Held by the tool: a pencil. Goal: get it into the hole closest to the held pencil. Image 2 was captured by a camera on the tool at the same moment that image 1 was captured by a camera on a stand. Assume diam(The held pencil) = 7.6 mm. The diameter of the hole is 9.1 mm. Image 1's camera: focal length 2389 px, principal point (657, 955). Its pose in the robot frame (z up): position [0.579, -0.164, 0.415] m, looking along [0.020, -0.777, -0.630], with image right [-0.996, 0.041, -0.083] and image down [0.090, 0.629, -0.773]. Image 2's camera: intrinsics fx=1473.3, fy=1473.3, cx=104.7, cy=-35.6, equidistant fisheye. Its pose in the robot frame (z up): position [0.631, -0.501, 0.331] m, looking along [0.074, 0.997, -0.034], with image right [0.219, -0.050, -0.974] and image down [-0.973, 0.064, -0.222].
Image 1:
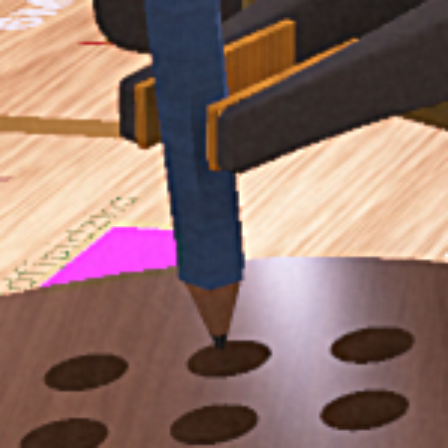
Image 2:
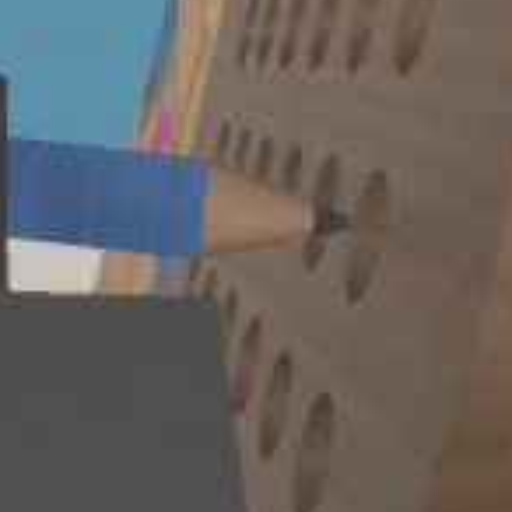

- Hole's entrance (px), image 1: (228, 358)
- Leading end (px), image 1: (220, 348)
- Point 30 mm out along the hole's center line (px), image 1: (169, 78)
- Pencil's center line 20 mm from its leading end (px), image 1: (201, 179)
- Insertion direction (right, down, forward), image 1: [0.08, 0.77, 0.63]
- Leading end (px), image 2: (348, 223)
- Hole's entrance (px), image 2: (366, 236)
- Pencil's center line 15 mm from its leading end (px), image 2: (125, 200)
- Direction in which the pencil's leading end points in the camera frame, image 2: [0.99, 0.09, -0.13]
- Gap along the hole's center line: 1 mm
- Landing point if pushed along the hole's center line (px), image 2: (367, 227)
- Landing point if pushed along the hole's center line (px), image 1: (223, 359)
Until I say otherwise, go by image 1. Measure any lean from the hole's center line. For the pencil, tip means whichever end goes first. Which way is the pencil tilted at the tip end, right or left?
Left
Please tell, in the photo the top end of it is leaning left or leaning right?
right
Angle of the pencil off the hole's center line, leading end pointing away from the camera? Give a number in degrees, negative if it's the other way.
11
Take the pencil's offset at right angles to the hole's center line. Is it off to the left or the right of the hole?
left
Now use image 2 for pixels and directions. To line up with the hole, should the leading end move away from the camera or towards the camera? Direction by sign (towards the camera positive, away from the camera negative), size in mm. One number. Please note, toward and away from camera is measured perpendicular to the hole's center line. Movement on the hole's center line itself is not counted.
0
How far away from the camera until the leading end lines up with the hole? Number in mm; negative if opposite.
0
